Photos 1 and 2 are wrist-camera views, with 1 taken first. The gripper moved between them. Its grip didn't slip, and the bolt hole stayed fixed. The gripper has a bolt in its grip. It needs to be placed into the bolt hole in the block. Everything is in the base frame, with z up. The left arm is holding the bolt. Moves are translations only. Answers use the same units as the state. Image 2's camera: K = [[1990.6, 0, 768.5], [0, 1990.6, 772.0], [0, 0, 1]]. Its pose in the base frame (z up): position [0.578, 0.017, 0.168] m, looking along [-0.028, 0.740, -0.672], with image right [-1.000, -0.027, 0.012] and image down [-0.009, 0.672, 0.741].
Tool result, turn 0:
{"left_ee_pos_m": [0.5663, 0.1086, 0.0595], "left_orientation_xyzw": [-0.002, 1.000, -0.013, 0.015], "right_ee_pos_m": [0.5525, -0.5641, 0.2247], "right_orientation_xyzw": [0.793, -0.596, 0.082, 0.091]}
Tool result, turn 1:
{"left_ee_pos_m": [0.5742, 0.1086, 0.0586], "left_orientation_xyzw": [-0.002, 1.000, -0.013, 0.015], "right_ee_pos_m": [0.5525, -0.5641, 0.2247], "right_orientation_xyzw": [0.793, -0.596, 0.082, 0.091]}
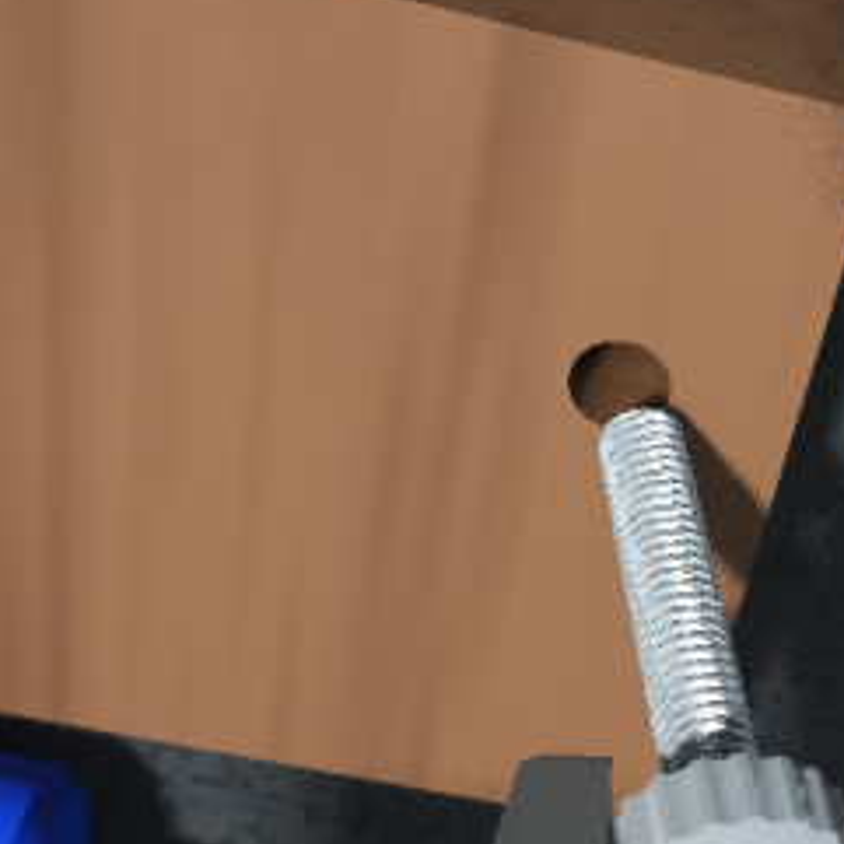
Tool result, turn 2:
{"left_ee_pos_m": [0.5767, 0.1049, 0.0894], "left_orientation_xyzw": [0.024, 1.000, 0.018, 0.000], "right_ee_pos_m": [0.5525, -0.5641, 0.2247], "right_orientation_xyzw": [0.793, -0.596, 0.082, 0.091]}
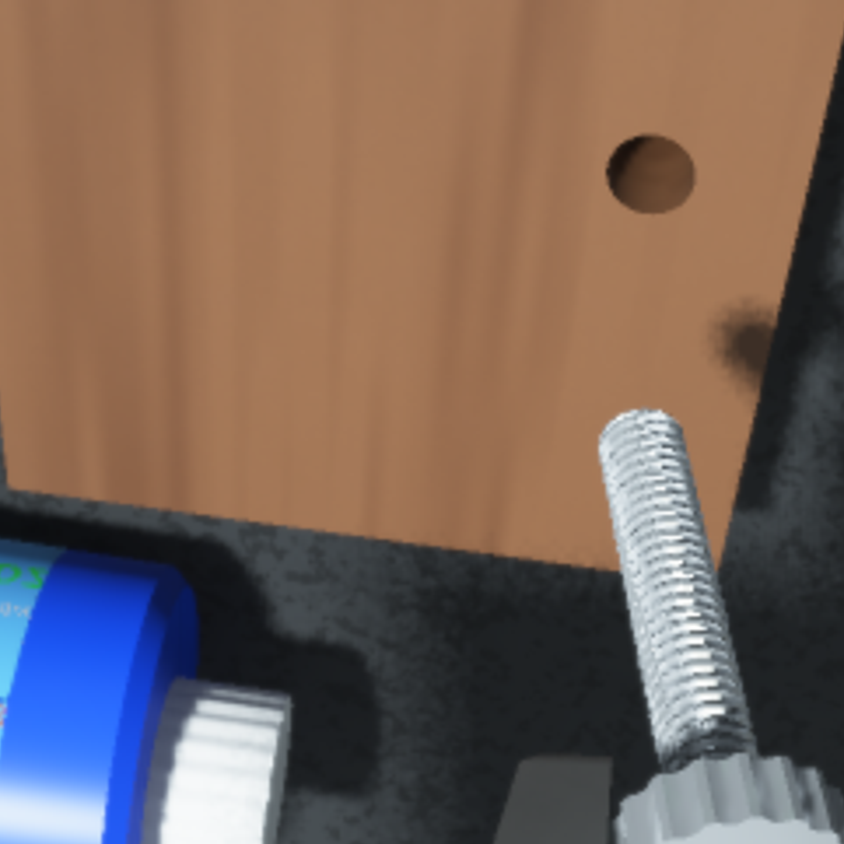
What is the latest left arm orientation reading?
[0.024, 1.000, 0.018, 0.000]

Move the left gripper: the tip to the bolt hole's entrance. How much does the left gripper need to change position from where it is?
[0.0002, -0.0003, -0.0332]

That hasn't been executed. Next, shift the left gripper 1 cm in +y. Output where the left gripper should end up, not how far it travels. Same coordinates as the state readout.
[0.5767, 0.1149, 0.0894]
